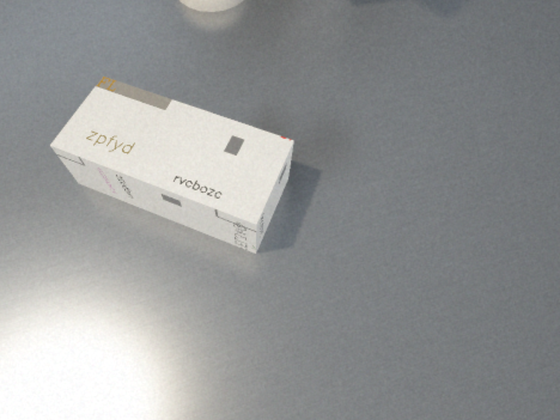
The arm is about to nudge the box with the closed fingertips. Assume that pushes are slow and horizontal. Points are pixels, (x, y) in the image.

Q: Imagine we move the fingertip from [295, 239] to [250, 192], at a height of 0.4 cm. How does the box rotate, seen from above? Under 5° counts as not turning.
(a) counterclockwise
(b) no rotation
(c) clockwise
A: a
